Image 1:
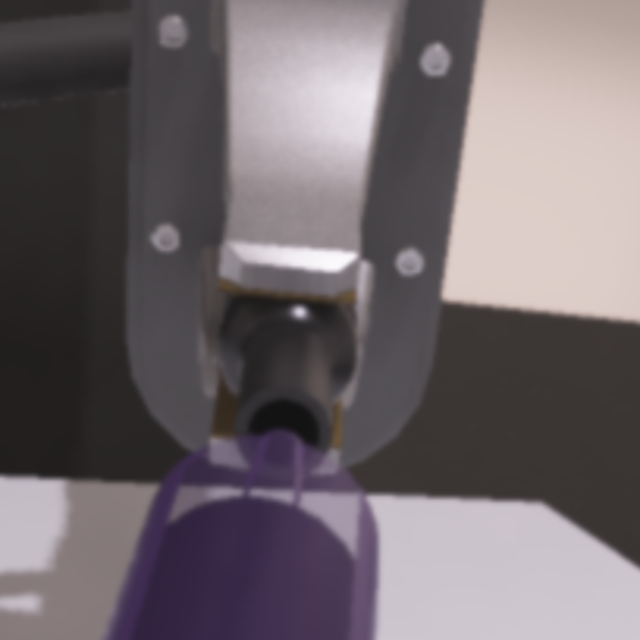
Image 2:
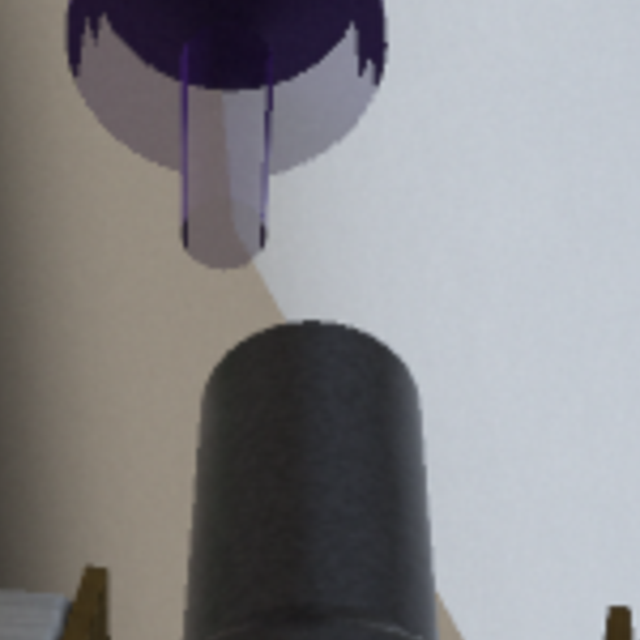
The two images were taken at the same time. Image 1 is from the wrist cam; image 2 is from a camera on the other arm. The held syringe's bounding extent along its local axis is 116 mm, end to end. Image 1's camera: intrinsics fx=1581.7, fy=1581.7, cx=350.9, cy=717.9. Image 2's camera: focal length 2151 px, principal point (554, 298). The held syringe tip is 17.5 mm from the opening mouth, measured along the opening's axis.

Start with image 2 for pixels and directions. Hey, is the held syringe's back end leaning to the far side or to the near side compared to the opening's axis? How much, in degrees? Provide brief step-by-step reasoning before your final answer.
Tip at (224, 234)
20 mm back along its center line: (227, 69)
If it were straight, that would be at (234, 83)
The difference has a component of 13.6 px to the near side
At about 14.05 px/mm, that's 13.6 / 14.05 = 1.0 mm
Its back end leans asin(1.0 / 20) = 3° that way, so its tip points to the far side
Answer: near side, 3°

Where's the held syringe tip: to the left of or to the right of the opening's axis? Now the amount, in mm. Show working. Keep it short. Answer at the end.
Tip at (224, 234), opening at (311, 413)
Gap along the axis ≈ 17.5 mm
Pushed straight in, it lands at (211, 406)
Its miss has a component of 99.8 px left
Scale that way ≈ 20.11 px/mm
Offset = 99.8 / 20.11 = 5.0 mm
Answer: left, 5.0 mm

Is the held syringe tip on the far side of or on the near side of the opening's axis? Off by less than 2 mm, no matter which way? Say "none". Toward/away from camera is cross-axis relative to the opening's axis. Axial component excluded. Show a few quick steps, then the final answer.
Image 2: tip at (224, 234), opening at (311, 413)
Image 1: tip at (280, 452), opening at (283, 433)
Let g be the gap along the axis, d the offset away from image 2's camera, and s the offset to the right in image 2
s ≈ -5.0 mm
In image 2 it looks 10.2 mm out along the axis: 0.56 g - 0.83 d - 0.03 s = 10.2
In image 1 it looks -0.2 mm across the axis (right is positive): 1.0 d - 0.02 s = -0.2
Solving: g = 17.5 mm, d = -0.3 mm
Answer: none

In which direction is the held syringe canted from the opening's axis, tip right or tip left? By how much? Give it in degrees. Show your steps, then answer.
Tip at (224, 234)
20 mm back along its center line: (227, 69)
If it were straight, that would be at (234, 83)
The difference has a component of 7.5 px left
At about 15.64 px/mm, that's 7.5 / 15.64 = 0.5 mm
Its back end leans asin(0.5 / 20) = 1° that way, so its tip points right
Answer: right, 1°
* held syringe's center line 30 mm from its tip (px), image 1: (256, 578)
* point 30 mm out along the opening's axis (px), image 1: (277, 550)
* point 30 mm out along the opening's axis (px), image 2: (311, 143)
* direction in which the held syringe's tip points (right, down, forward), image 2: [0.12, 0.56, -0.82]
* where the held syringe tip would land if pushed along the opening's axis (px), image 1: (283, 391)
